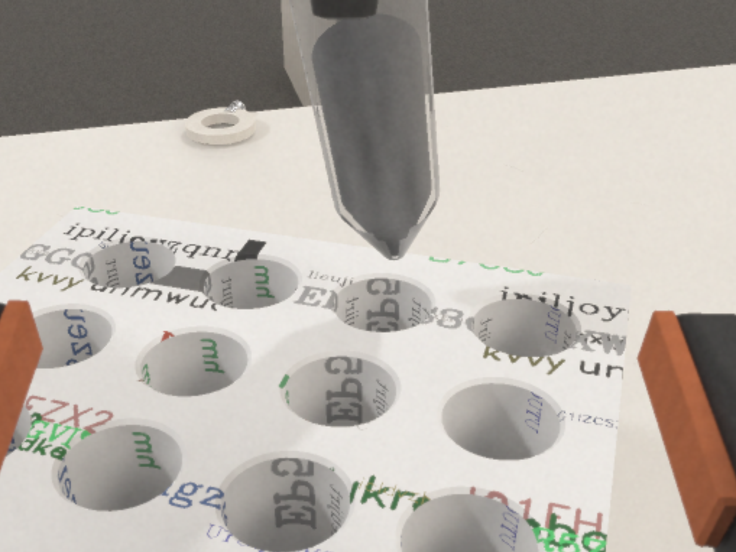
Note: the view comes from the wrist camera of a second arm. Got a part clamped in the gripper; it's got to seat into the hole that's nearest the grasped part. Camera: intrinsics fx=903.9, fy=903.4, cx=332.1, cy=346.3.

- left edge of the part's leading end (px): (382, 251)
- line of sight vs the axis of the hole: 56.4 degrees
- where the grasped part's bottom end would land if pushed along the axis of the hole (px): (393, 301)

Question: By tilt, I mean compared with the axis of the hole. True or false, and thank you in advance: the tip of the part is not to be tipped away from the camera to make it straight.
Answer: True

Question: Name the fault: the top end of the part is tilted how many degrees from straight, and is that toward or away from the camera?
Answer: 22.3 degrees toward the camera

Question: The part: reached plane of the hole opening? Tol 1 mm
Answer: no
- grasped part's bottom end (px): (394, 250)
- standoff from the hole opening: 12 mm
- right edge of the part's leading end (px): (406, 249)
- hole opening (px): (382, 301)

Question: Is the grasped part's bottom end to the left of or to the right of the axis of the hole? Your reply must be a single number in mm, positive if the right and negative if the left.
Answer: 2

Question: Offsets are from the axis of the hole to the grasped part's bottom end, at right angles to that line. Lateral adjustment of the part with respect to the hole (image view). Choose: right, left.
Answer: Left
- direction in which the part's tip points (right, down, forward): [0.14, 0.52, 0.84]
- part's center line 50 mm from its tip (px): (365, 49)
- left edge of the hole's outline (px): (332, 300)
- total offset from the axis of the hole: 2 mm
